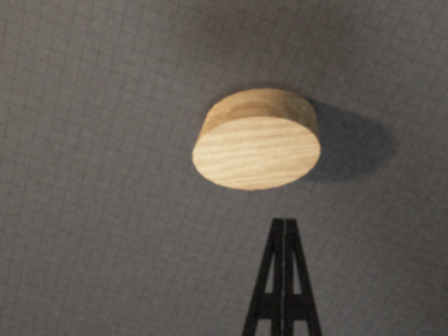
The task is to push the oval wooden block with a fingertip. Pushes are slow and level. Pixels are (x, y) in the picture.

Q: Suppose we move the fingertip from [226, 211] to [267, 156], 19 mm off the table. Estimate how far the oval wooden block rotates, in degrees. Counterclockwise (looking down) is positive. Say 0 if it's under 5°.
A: 12
